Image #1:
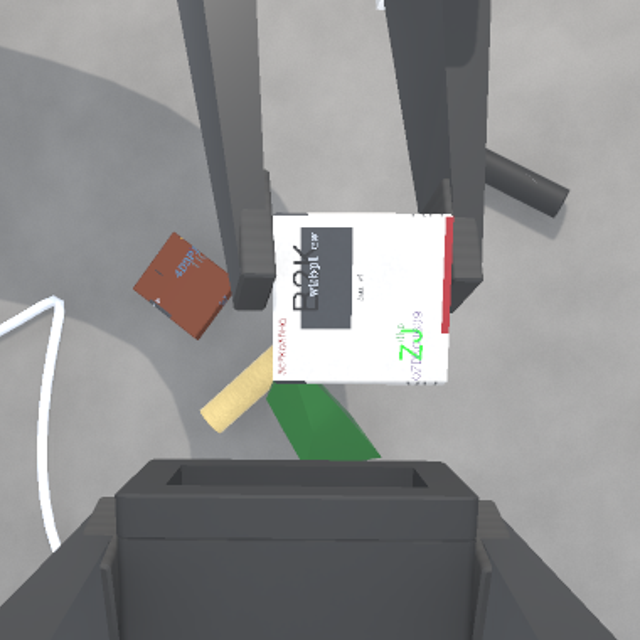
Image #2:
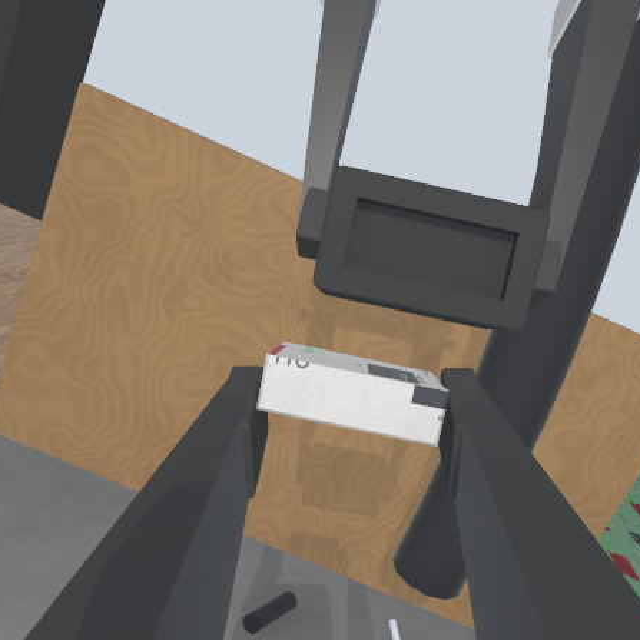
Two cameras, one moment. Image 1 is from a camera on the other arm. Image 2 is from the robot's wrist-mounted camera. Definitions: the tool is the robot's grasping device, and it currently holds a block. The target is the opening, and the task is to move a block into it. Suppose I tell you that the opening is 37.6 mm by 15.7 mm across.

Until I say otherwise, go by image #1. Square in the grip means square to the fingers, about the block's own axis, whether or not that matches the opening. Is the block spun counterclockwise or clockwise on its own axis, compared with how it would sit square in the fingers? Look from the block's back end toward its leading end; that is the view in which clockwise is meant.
Clockwise
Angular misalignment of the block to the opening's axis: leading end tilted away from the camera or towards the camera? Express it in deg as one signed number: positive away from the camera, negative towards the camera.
-2
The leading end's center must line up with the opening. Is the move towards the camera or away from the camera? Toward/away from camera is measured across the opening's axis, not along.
Towards
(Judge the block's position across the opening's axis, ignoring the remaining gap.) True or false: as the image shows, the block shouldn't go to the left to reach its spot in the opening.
False
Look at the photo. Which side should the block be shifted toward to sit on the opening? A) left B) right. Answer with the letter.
A
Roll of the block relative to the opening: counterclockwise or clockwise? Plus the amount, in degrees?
0 degrees
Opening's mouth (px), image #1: [297, 475]
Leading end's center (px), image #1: [358, 383]
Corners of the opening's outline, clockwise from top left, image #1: [181, 465], [413, 467], [428, 487], [165, 485]
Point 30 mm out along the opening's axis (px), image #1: [299, 270]
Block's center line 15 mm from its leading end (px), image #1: [359, 301]
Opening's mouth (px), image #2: [431, 249]
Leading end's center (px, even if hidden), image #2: [353, 378]
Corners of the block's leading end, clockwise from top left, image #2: [287, 344], [427, 373], [418, 412], [279, 383]
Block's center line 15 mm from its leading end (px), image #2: [353, 388]
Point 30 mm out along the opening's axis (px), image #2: [450, 231]
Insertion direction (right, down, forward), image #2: [-0.01, -0.10, 1.00]
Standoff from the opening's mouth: 11.5 mm
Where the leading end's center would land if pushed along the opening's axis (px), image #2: [353, 374]
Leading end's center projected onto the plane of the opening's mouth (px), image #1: [356, 444]
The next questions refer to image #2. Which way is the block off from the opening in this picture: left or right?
left
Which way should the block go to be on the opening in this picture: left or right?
right
